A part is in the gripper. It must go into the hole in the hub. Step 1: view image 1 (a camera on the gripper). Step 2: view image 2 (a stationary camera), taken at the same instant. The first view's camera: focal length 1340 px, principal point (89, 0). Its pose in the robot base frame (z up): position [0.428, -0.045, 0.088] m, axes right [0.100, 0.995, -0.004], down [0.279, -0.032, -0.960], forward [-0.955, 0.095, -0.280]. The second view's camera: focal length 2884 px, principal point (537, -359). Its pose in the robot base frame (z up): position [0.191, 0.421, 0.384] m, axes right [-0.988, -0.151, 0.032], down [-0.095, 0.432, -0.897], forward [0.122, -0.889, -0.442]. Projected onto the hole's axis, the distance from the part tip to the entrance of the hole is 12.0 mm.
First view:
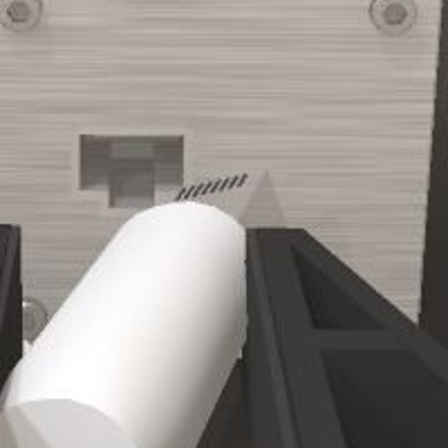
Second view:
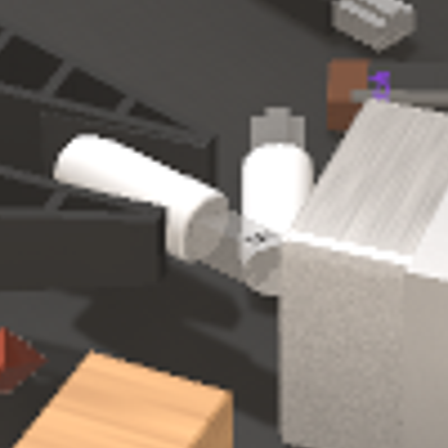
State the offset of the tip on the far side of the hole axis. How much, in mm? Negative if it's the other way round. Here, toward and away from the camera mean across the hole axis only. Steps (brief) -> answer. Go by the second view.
The second view: tip at (265, 257), hole at (341, 240)
The first view: tip at (226, 207), hole at (131, 163)
Let g be the gap along the axis, d the offset away from the second view's camera, and s the offset downward in the second view
s ≈ 6.3 mm
In the second view it looks 13.7 mm out along the axis: 0.96 g - 0.27 d = 13.7
In the first view it looks 10.1 mm across the axis (right is positive): -0.76 d + 0.65 s = 10.1
Solving: g = 12.0 mm, d = -7.9 mm
So: -7.9
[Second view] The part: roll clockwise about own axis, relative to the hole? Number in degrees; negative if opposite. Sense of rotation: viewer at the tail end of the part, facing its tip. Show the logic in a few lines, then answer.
Across its tip, its midline runs from (260, 278) to (270, 236)
Matched to the hole, that would run from (265, 275) to (265, 239)
So it's rolled about 21° counterclockwise
So: -21
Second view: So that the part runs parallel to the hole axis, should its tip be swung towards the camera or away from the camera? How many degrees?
Away, 13°
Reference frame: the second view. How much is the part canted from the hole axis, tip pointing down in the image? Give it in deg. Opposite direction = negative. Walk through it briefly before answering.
Tip at (265, 257)
30 mm back along its center line: (148, 200)
If it were straight, that would be at (123, 227)
The difference has a component of 31.4 px up in the image
At about 5.17 px/mm, that's 31.4 / 5.17 = 6.1 mm
Its tail end leans asin(6.1 / 30) = 12° that way, so its tip points down in the image
So: 12
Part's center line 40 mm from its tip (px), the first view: (104, 408)
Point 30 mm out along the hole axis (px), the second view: (199, 209)
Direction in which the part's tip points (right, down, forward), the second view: [0.83, 0.28, -0.48]
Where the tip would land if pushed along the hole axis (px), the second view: (323, 270)
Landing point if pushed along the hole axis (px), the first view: (219, 162)
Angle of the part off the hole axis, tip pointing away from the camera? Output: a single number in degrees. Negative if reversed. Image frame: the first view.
2
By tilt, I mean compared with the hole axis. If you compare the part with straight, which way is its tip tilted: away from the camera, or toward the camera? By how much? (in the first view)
Away from the camera, 2 degrees
